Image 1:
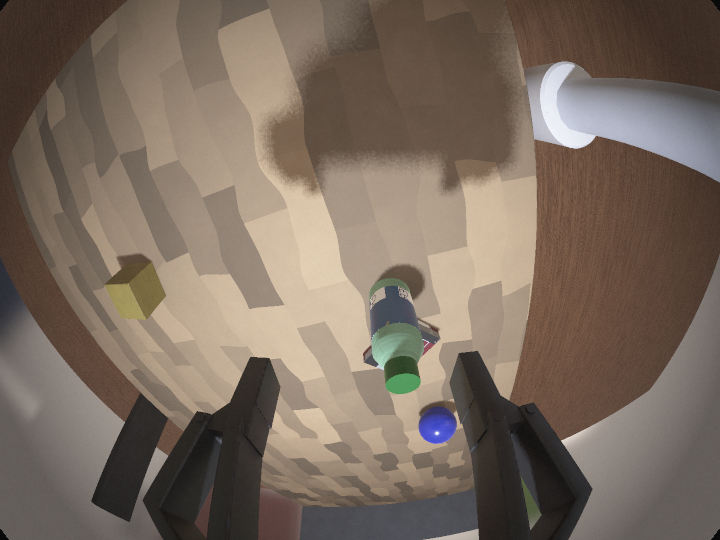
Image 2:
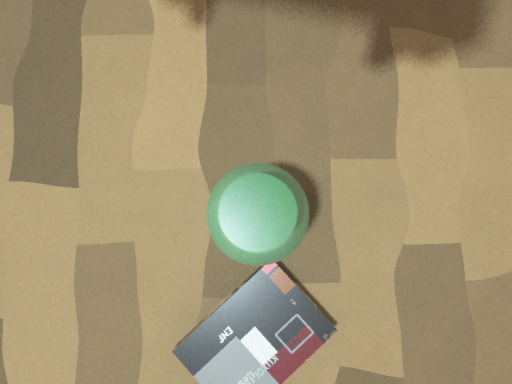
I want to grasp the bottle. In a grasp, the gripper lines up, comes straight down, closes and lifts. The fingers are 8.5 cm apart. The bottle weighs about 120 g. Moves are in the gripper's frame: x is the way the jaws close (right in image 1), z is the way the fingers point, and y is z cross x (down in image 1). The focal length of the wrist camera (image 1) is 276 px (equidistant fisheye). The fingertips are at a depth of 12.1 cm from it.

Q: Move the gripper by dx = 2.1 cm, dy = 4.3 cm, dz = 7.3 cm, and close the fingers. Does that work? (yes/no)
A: no

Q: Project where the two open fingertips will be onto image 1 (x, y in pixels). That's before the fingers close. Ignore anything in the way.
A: (335, 333) and (444, 329)

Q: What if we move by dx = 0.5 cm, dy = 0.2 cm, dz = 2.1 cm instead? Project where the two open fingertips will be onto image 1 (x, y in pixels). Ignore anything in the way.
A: (293, 345) and (451, 340)

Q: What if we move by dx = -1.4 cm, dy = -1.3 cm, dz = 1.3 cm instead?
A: (248, 335) and (423, 333)
